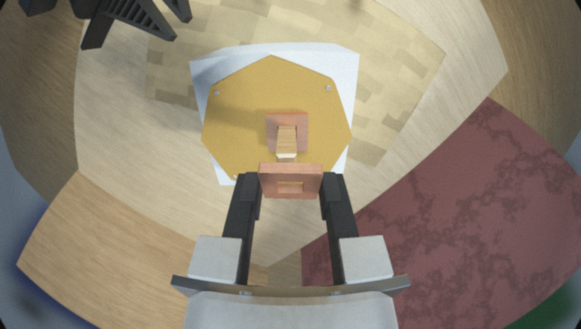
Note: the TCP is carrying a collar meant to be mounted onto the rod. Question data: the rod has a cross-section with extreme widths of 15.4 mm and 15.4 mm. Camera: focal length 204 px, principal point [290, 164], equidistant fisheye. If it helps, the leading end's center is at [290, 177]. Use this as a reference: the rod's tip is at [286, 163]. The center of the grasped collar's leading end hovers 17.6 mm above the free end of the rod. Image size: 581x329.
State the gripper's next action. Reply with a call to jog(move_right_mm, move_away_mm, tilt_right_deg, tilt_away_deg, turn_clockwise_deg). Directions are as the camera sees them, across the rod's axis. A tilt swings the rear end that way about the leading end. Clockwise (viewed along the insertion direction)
jog(-3.0, 1.7, 1, -20, -1)
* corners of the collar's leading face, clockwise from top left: [258, 161], [322, 163], [316, 190], [265, 189]
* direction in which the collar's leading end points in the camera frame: [0.03, -0.85, 0.53]
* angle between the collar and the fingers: 20 degrees
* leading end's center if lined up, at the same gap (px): [286, 179]
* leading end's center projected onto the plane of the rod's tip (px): [290, 162]
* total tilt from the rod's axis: 20 degrees
